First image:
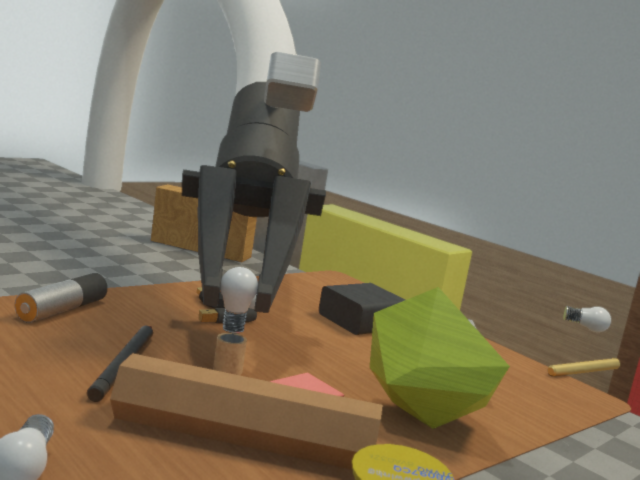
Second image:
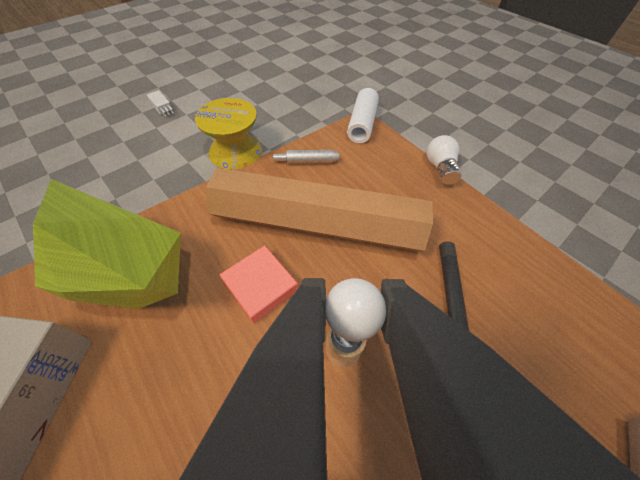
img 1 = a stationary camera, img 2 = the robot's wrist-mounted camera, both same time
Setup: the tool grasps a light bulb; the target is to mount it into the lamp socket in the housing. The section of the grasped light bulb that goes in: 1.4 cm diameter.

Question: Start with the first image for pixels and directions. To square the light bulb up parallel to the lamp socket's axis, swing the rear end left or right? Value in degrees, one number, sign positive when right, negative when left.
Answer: 0
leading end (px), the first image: (233, 329)
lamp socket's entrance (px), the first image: (232, 338)
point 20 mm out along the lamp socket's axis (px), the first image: (236, 308)
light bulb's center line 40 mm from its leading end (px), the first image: (241, 269)
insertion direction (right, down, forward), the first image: [-0.15, 0.96, 0.22]
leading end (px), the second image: (347, 332)
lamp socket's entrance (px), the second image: (346, 336)
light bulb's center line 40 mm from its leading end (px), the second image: (358, 297)
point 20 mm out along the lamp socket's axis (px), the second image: (350, 322)
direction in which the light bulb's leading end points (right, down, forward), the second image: [-0.02, 0.57, 0.82]
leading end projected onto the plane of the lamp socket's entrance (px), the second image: (346, 336)
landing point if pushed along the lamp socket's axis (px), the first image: (232, 338)
